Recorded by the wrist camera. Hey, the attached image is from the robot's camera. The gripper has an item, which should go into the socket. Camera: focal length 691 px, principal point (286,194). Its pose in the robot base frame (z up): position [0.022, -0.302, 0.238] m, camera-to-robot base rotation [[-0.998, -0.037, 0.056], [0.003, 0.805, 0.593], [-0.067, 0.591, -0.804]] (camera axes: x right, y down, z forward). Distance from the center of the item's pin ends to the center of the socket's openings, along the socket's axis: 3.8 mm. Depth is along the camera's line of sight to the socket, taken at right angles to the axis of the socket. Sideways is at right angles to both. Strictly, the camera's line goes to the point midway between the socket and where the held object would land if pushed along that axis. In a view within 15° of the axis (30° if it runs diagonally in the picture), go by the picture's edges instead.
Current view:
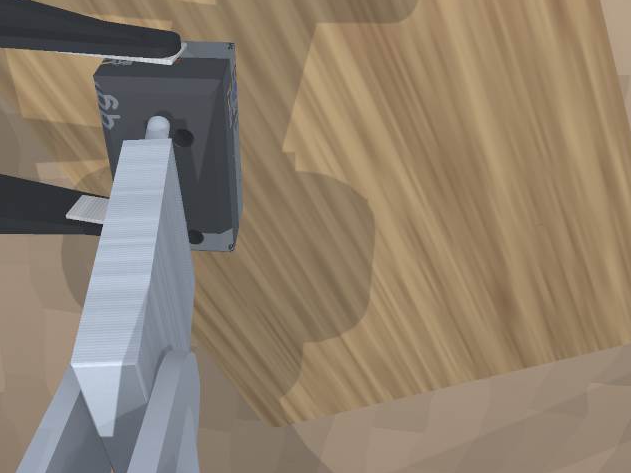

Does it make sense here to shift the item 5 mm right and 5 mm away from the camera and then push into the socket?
Not yet. Swing the item's tail end 7 degrees left and 3 degrees towards the camera, pivoting on its tip. Then make that move, and push it straight in.
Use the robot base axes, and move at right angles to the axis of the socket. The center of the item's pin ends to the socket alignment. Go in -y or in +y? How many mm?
7 mm +y
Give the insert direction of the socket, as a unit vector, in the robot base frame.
[0.00, 0.00, -1.00]
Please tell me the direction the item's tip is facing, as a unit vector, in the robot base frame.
[0.10, -0.09, -0.99]
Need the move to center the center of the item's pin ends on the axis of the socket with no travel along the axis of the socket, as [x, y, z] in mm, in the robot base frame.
[-3.0, 6.6, 0.0]
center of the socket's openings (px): (188,190)
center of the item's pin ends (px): (168,175)
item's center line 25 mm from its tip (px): (156,261)
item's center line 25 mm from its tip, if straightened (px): (140,253)
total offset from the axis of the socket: 7 mm
